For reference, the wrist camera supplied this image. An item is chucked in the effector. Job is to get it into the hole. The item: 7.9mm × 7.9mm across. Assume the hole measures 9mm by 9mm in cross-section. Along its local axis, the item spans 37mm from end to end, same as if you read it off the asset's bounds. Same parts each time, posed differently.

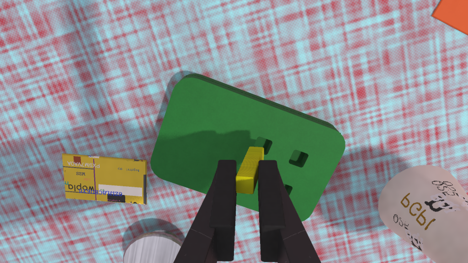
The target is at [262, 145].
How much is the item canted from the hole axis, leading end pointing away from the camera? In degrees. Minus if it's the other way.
3

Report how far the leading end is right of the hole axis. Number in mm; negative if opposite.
-3.9

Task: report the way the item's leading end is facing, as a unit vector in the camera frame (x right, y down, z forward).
[0.20, -0.30, 0.93]

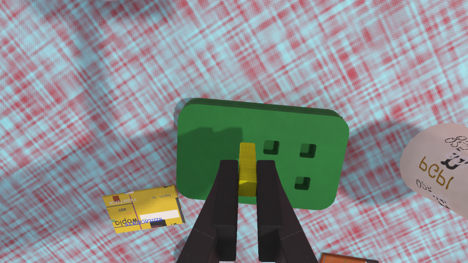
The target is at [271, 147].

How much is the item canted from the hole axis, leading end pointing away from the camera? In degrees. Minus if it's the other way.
-4

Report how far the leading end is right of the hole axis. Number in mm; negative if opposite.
-13.4

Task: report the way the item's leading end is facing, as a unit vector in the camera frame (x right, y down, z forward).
[0.03, -0.40, 0.91]

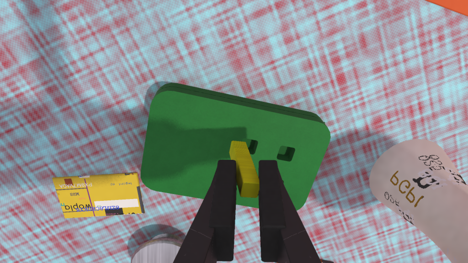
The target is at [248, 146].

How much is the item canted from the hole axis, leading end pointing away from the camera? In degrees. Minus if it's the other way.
-3

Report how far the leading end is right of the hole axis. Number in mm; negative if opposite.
-6.0

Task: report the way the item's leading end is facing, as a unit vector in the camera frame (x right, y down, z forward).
[-0.14, -0.44, 0.89]

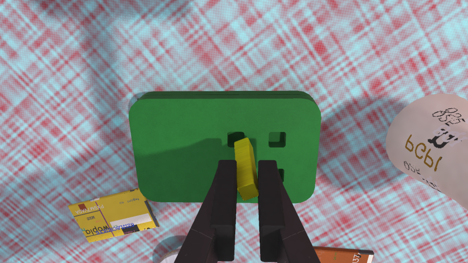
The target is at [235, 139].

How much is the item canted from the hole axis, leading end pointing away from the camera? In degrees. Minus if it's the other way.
-7

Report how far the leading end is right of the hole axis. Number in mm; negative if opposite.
4.2

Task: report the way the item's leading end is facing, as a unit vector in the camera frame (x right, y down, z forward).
[-0.03, -0.50, 0.87]

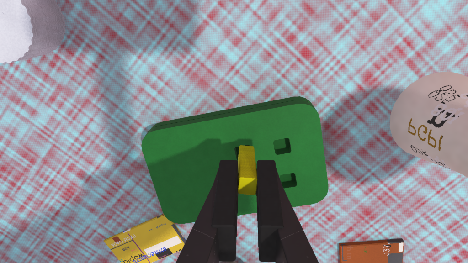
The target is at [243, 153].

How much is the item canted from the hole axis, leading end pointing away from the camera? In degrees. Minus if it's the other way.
2

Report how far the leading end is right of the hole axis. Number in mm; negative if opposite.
1.4

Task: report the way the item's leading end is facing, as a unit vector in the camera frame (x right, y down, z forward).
[0.02, -0.33, 0.94]

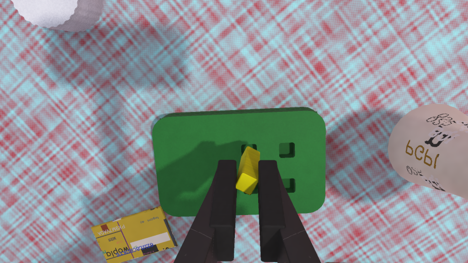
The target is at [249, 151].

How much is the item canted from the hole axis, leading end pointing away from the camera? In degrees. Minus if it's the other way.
-3

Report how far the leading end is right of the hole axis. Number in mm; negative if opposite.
0.8

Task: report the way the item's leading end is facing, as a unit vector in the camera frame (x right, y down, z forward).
[0.10, -0.26, 0.96]

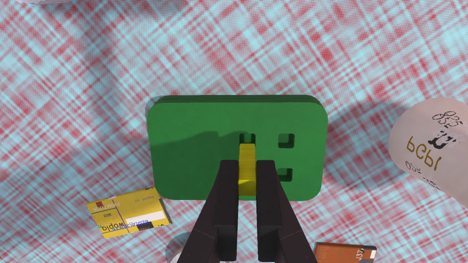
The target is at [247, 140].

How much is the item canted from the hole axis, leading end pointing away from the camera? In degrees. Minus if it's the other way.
0

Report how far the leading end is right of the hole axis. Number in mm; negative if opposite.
0.0

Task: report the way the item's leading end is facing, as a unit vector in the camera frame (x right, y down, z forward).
[0.04, -0.38, 0.92]

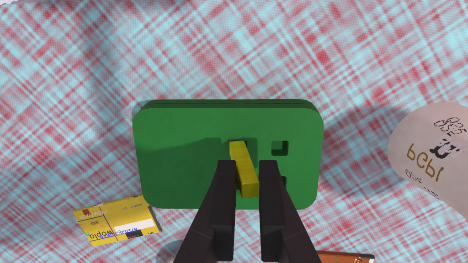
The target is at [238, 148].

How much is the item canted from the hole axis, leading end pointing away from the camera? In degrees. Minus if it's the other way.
-3

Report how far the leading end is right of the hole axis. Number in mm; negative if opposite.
-1.0

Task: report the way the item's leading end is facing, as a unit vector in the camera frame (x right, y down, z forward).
[-0.15, -0.45, 0.88]
